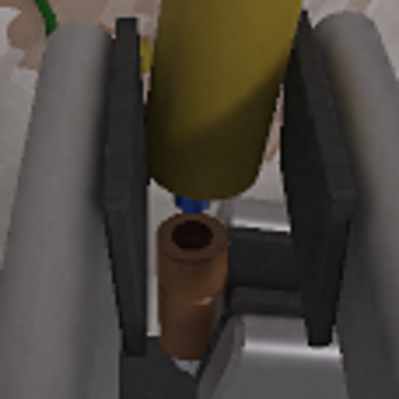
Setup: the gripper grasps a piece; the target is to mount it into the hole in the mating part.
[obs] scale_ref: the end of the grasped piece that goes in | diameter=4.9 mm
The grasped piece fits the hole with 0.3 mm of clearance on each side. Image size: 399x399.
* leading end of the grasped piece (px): [191, 200]
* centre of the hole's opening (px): [192, 235]
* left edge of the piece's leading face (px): [172, 198]
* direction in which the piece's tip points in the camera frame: [-0.13, 0.84, 0.52]
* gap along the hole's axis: 7.9 mm
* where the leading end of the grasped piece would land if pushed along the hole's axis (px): [191, 241]
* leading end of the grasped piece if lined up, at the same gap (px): [192, 194]
